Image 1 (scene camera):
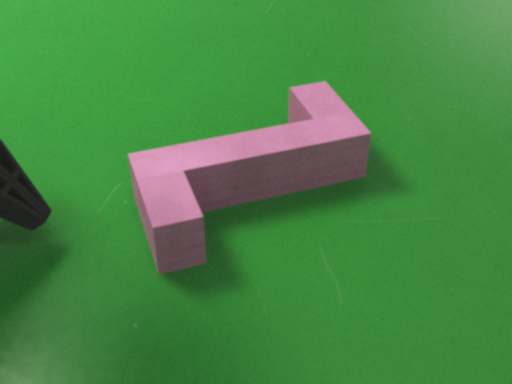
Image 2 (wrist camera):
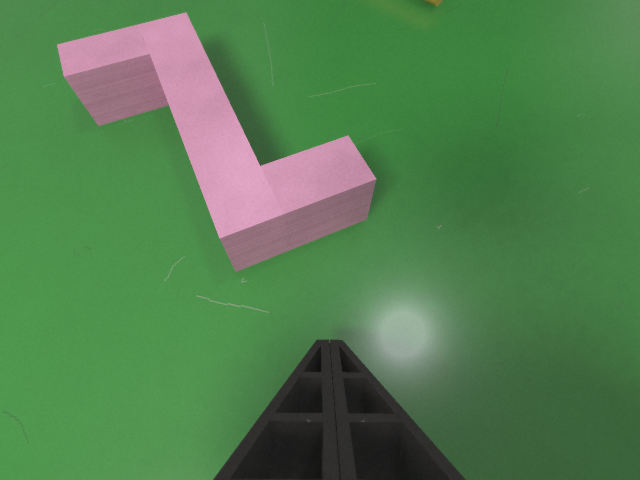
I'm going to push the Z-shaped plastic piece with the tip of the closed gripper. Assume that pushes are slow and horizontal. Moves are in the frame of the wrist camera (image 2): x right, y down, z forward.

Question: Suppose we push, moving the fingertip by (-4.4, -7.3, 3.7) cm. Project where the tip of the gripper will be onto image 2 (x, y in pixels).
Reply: (227, 164)

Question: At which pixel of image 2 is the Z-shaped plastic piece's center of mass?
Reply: (208, 130)

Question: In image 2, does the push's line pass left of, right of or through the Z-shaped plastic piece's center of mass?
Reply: Through it

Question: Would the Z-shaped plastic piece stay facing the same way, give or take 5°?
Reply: Yes
